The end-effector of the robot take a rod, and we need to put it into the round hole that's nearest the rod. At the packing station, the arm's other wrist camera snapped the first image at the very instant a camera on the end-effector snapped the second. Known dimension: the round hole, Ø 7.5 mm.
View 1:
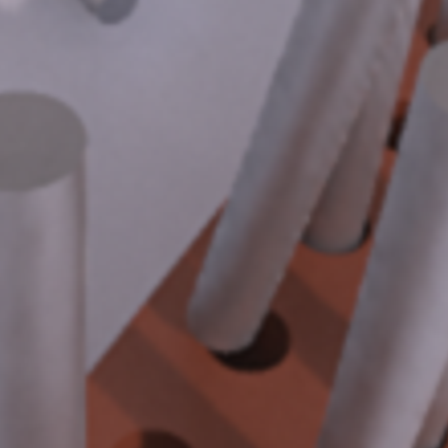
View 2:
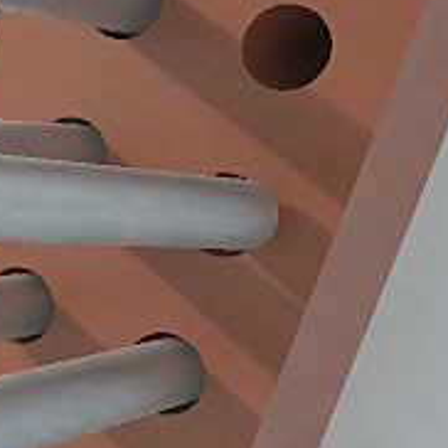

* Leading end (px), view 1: [221, 320]
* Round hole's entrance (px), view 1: [247, 337]
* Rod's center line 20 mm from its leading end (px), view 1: [280, 177]
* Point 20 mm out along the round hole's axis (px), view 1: [275, 180]
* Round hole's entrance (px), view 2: [223, 214]
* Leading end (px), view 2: [244, 214]
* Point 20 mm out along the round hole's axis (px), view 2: [131, 220]
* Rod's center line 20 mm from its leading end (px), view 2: [118, 206]
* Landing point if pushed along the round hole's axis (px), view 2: [251, 214]
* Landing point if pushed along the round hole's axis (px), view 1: [219, 332]

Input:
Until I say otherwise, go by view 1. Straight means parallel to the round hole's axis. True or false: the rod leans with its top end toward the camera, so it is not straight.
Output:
True

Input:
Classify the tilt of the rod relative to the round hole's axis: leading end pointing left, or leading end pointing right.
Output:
Left

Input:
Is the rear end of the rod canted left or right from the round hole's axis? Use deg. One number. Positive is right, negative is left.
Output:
7.9
